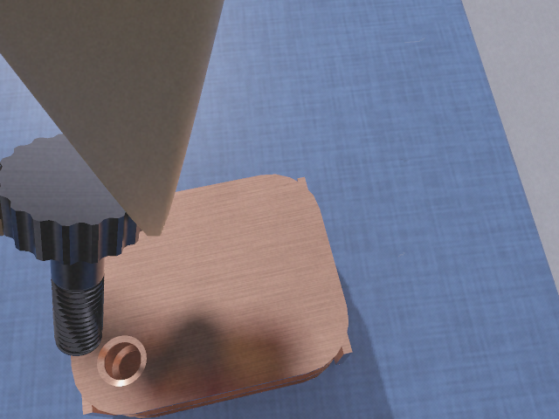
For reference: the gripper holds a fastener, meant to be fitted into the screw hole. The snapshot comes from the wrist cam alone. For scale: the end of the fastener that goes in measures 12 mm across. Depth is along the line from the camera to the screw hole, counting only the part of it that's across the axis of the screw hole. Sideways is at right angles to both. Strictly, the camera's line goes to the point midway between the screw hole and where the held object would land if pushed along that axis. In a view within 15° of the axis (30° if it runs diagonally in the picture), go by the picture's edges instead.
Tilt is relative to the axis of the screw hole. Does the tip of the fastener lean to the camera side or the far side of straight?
It leans to the far side, by 2°.
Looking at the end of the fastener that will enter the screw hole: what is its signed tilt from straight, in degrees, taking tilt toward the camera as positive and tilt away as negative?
-2°
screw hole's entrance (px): [121, 360]
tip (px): [78, 337]
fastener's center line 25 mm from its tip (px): [78, 275]
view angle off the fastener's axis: 35°
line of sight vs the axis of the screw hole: 18°
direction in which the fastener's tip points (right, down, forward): [-0.23, 0.74, 0.63]
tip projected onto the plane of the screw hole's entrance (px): [120, 358]
